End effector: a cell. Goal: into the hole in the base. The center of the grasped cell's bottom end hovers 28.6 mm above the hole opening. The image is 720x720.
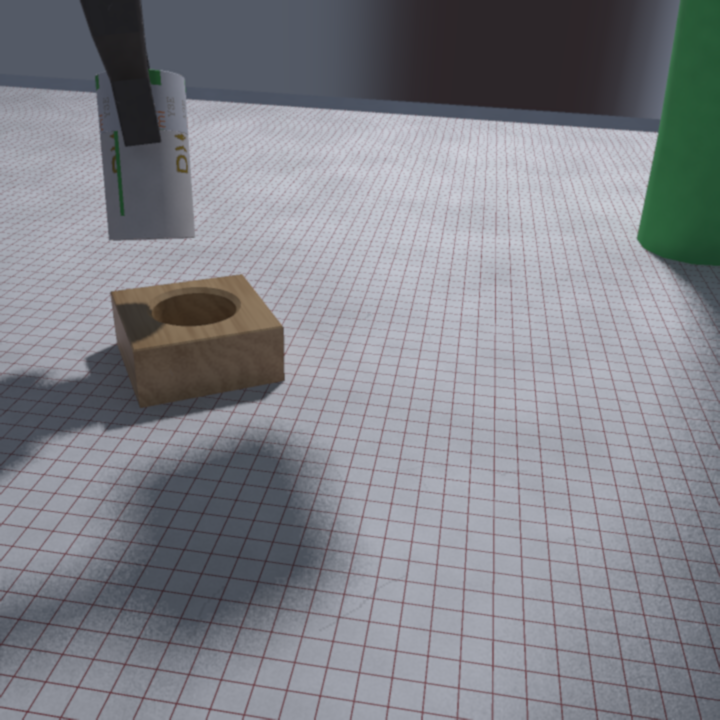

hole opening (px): (194, 305)
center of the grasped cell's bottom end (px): (152, 239)
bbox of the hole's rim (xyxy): [151, 288, 236, 324]
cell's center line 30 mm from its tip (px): (146, 161)
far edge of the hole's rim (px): (192, 289)
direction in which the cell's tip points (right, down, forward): [0.03, 0.99, 0.16]
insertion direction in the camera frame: [-0.04, 0.87, 0.49]
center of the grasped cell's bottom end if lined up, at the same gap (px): (189, 240)
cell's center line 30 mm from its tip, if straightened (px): (144, 163)
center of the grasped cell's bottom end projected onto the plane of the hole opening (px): (159, 305)

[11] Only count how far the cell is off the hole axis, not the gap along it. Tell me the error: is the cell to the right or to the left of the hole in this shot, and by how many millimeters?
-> To the left, 14.0 millimeters

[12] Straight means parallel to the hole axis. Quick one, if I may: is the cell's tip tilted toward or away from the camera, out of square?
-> Toward

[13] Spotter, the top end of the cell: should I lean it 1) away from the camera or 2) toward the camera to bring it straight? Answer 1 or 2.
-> 2
